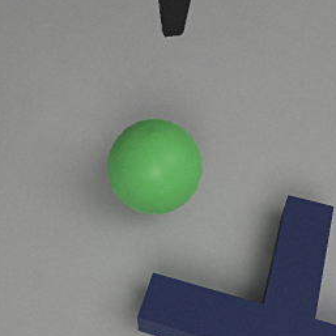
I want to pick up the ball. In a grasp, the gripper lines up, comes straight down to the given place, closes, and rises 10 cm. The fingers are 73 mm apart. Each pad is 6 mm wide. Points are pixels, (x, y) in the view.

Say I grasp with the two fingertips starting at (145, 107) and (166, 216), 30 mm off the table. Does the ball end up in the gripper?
Yes
